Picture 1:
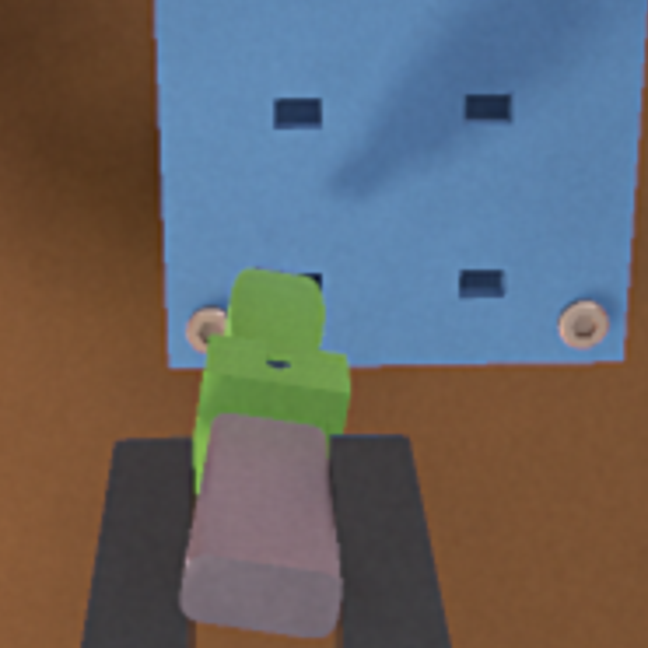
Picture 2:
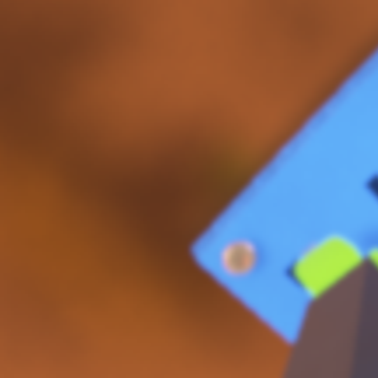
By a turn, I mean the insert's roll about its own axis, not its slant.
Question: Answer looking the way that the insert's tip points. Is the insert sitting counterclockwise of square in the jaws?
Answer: no
